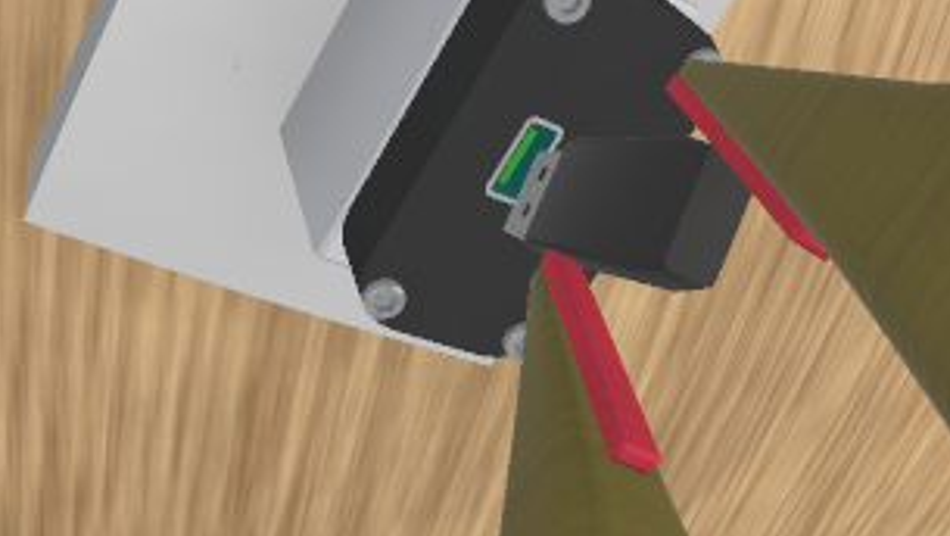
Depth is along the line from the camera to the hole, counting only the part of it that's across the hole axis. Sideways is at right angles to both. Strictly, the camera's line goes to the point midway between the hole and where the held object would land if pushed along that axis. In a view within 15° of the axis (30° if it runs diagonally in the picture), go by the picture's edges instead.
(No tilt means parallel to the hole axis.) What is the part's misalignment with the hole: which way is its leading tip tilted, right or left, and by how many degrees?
Left, 16 degrees
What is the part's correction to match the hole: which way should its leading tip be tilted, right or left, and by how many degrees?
Right, 16 degrees
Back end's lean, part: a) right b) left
a
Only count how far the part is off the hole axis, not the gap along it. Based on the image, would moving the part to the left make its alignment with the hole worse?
Yes
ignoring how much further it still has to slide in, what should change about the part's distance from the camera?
make it farther
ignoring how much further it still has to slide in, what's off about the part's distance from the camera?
it's too close
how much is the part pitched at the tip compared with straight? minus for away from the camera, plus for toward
-24°
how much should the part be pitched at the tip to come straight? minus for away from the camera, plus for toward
+24°
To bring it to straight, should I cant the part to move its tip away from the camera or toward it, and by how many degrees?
Tip toward the camera, 24°
